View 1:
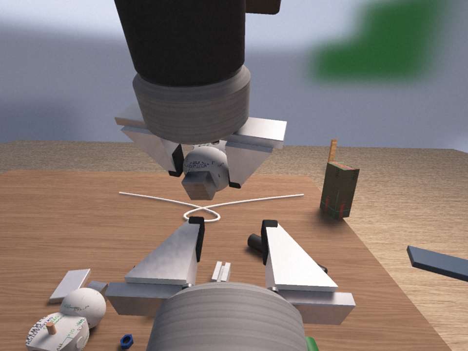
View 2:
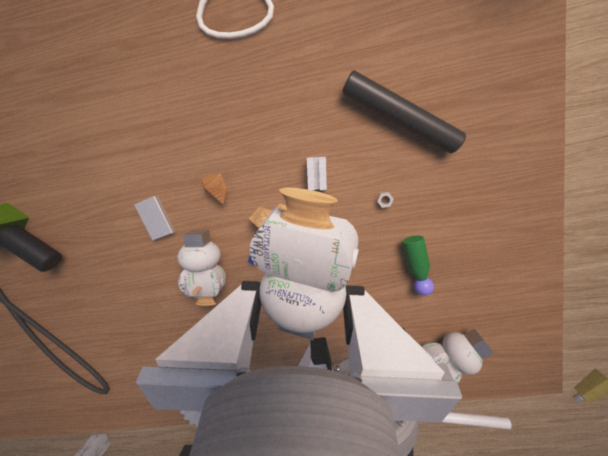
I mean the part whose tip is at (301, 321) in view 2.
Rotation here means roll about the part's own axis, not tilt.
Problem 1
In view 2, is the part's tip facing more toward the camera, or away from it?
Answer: Away
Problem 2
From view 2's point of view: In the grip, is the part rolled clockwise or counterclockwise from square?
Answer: Clockwise
